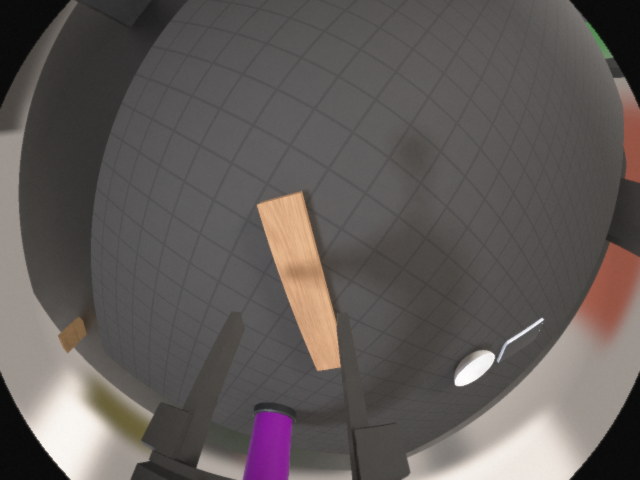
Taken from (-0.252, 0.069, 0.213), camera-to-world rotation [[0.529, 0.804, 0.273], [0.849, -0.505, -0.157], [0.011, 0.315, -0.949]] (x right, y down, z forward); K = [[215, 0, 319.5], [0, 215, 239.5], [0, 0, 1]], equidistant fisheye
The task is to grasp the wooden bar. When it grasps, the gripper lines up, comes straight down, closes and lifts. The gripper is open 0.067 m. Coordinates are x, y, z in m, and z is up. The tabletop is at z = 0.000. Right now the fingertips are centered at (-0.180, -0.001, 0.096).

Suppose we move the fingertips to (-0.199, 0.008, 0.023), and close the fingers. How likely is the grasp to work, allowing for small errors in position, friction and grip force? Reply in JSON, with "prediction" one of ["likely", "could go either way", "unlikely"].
{"prediction": "unlikely"}

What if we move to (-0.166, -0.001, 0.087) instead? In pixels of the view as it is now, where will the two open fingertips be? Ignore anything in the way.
(257, 324) and (344, 324)

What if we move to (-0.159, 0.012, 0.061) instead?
(280, 305) and (358, 303)

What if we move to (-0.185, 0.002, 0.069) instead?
(251, 293) and (333, 293)

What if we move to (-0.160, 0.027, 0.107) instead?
(287, 334) and (386, 330)

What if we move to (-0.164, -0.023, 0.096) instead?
(236, 342) and (320, 345)

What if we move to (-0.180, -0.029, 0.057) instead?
(233, 304) and (304, 306)

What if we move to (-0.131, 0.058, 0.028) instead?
(339, 286) and (402, 282)

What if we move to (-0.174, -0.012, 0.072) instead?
(245, 311) and (325, 312)
